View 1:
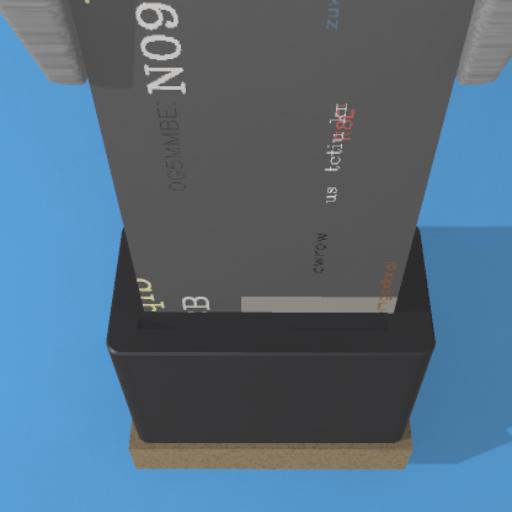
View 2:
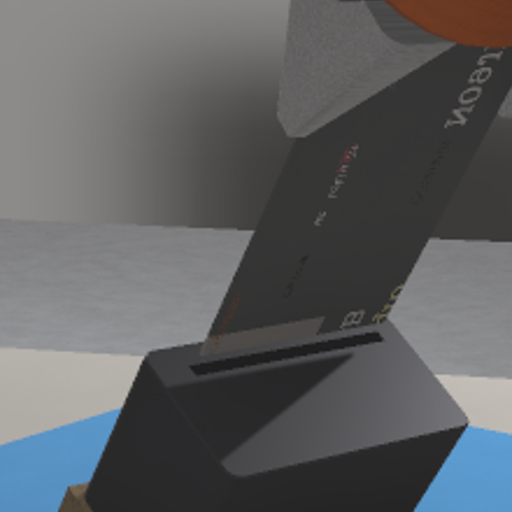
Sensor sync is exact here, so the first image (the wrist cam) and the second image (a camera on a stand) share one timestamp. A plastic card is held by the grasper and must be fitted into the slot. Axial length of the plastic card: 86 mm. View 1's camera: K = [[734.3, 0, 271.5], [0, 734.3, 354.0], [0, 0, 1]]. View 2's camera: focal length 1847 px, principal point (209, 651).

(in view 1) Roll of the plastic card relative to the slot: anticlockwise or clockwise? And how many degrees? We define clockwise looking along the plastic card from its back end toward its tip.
0 degrees

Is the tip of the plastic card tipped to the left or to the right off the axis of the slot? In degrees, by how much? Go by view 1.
0 degrees

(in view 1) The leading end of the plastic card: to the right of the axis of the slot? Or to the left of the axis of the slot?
Right
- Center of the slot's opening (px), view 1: (264, 323)
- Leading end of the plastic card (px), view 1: (269, 311)
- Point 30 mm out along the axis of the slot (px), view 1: (263, 233)
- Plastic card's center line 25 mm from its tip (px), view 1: (269, 234)
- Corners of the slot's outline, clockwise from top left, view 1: (138, 317), (390, 317), (391, 329), (136, 329)
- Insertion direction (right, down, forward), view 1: [0.00, 0.53, 0.85]
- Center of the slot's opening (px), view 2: (290, 352)
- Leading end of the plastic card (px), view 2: (294, 338)
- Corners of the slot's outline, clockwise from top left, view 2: (188, 365), (377, 331), (385, 340), (196, 376)
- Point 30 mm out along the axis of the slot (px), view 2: (342, 252)
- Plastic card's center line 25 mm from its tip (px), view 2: (336, 253)
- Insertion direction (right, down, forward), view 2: [-0.34, 0.61, 0.72]
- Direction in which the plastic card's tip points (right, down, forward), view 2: [-0.33, 0.61, 0.72]
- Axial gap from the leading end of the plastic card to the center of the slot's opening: 4.8 mm
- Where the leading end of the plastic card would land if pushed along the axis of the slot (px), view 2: (286, 353)
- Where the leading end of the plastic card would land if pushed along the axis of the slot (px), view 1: (269, 323)
